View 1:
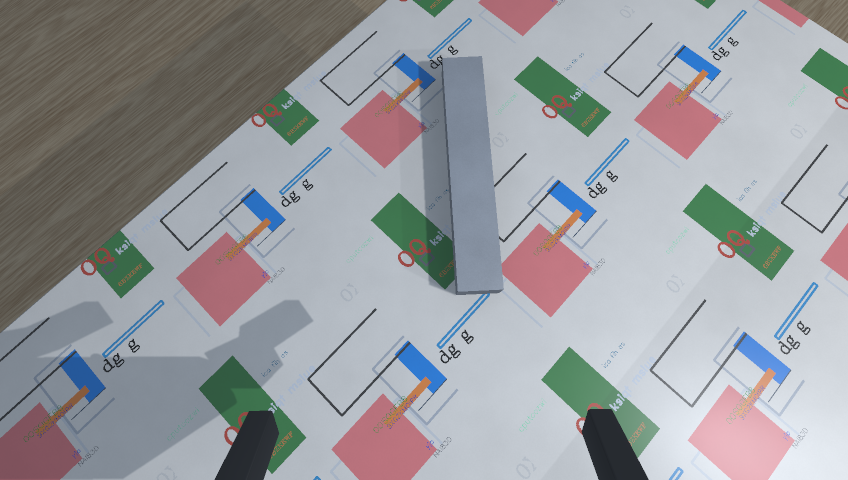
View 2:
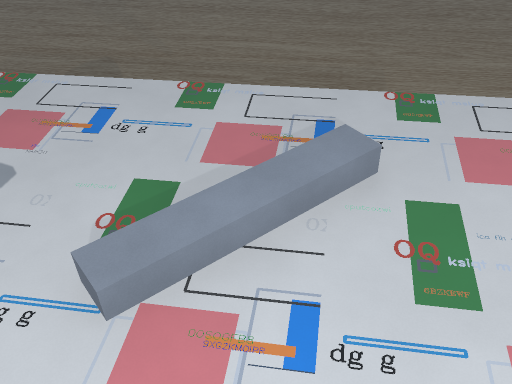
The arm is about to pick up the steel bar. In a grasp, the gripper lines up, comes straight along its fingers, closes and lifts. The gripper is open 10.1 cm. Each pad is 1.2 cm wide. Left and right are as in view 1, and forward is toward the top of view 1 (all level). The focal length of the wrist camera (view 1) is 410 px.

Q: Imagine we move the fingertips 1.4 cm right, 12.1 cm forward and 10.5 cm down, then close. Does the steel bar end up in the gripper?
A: No.

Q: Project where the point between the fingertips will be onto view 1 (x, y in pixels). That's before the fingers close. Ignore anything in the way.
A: (451, 190)

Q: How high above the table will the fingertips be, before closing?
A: 2.8 cm
